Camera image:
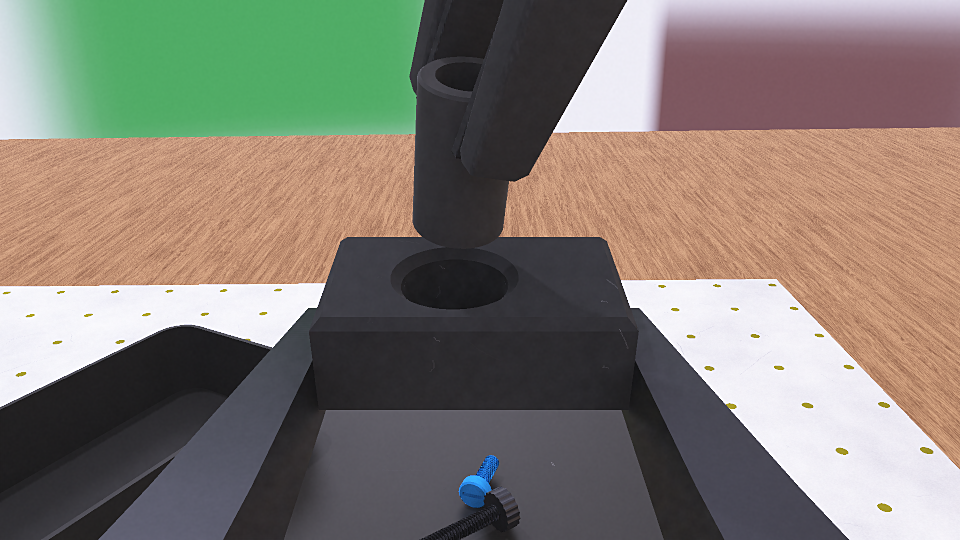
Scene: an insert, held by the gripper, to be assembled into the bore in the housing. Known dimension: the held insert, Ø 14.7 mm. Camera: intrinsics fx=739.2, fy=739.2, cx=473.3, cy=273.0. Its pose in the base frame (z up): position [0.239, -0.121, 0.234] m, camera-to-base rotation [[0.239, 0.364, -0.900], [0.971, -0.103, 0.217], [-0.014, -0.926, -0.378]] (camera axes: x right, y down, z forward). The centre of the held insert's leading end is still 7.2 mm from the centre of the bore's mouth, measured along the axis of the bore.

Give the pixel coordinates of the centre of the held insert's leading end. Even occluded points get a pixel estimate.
[458, 221]
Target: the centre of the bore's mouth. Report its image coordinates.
[454, 275]
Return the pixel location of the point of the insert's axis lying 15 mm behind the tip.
[464, 138]
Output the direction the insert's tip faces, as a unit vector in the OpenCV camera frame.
[-0.08, 0.78, 0.62]
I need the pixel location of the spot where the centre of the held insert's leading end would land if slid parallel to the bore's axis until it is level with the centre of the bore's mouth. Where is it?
[458, 261]
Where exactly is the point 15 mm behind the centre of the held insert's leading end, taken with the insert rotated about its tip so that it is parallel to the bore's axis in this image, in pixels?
[457, 131]
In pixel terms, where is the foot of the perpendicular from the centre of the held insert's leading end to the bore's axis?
[453, 235]
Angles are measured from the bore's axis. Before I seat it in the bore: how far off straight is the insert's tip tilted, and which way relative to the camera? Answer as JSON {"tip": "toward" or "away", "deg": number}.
{"tip": "away", "deg": 10}
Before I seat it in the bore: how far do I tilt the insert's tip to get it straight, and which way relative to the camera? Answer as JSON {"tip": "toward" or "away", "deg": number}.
{"tip": "toward", "deg": 10}
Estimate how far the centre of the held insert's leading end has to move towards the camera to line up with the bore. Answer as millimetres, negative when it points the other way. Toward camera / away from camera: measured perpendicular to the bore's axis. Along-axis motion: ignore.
5
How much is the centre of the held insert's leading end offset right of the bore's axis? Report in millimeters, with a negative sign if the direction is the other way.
1
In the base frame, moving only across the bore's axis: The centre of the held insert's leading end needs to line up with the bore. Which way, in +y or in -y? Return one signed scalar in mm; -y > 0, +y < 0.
2
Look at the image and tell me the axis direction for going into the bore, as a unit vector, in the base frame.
[-0.12, 0.01, -0.99]
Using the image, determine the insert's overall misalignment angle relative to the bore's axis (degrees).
11
